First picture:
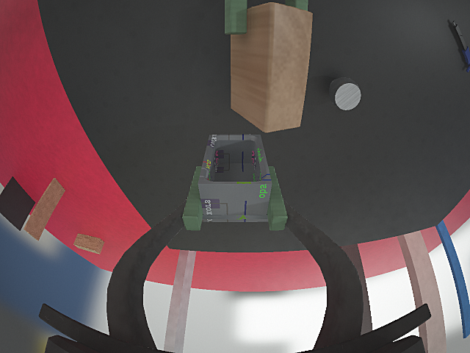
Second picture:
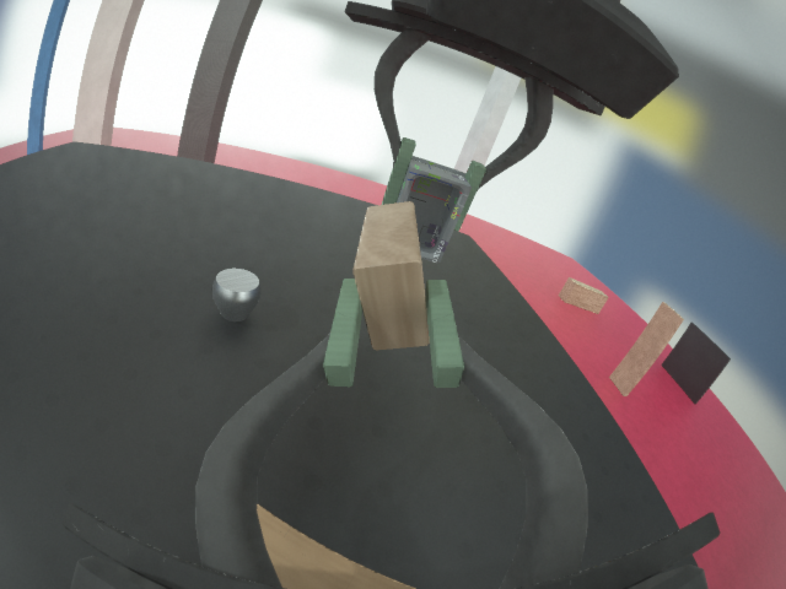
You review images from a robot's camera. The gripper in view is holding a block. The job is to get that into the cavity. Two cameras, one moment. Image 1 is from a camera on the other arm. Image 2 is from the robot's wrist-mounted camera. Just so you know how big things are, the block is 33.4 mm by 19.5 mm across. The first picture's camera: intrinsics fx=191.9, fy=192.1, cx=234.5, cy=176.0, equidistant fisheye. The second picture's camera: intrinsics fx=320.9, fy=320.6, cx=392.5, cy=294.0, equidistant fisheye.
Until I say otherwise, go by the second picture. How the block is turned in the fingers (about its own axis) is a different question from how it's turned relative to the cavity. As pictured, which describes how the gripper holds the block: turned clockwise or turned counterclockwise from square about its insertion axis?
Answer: It's held turned counterclockwise from square.
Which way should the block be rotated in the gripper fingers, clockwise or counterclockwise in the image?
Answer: Clockwise
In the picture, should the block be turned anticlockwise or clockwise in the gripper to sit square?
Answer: clockwise
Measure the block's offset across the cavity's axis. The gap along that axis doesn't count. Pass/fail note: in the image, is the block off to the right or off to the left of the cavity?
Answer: Off to the left
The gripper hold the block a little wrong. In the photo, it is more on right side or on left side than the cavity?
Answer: Left side
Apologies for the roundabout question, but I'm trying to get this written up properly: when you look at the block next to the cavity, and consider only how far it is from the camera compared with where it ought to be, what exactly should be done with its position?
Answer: Move it closer to the camera
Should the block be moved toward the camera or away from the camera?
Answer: toward the camera
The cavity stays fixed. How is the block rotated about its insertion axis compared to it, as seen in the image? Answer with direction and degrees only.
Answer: counterclockwise 24.7 degrees
